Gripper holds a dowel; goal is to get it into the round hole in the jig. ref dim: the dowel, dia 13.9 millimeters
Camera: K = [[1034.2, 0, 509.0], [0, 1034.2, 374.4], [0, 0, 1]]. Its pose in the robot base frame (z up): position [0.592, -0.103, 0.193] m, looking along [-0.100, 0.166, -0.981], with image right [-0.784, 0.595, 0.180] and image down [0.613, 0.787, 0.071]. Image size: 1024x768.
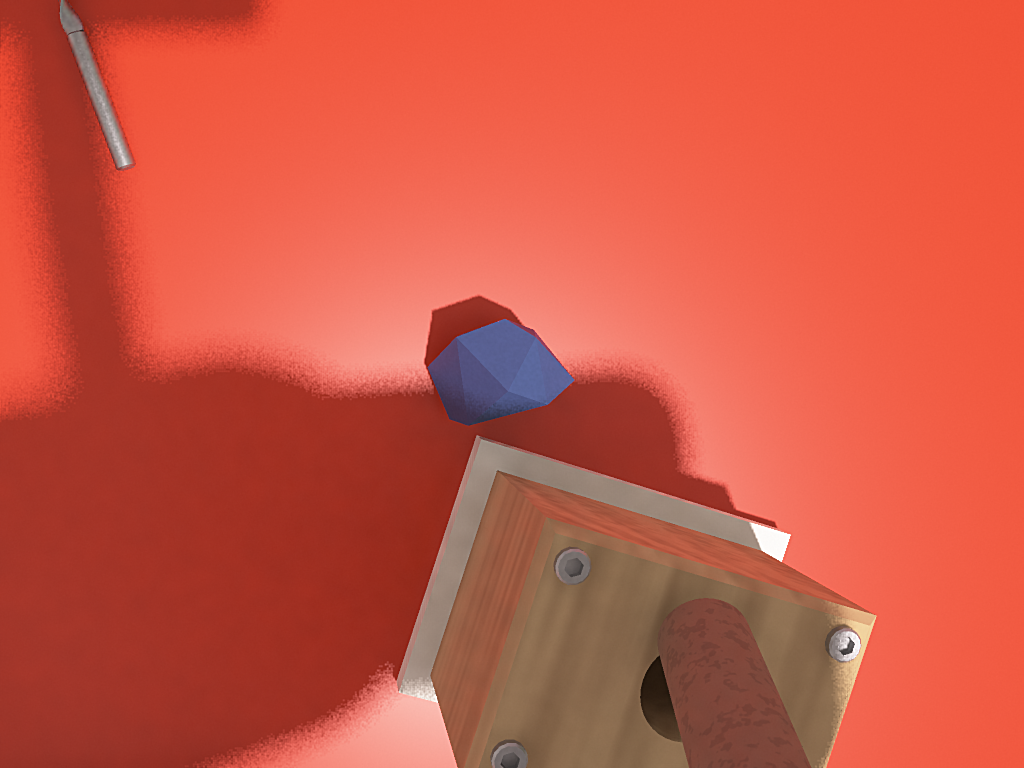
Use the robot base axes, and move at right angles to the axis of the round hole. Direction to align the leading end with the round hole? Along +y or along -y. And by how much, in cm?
+y, 0.73 cm
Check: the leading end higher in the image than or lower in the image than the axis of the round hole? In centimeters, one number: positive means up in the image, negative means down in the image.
0.96
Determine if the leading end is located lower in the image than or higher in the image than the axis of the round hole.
Higher
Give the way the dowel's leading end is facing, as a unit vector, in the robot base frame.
[-0.26, -0.06, -0.96]
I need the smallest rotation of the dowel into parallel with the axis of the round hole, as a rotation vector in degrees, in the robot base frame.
[3, -15, 0]
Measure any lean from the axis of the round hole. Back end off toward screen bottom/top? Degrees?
Toward screen bottom, 12°
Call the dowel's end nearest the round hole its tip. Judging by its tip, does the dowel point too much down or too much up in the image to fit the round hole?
up
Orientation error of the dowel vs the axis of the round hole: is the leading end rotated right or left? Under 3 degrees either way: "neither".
Right
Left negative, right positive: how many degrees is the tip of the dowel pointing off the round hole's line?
10°
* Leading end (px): (704, 640)
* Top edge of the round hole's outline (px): (690, 642)
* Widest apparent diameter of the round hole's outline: 103 px
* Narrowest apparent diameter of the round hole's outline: 94 px
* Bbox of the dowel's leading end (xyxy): [657, 598, 750, 681]
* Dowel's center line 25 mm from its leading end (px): (740, 743)
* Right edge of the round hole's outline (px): (737, 689)
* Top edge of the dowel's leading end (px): (706, 598)
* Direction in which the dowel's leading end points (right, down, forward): [0.00, -0.27, 0.96]
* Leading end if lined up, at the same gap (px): (699, 703)
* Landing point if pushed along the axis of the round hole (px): (693, 631)
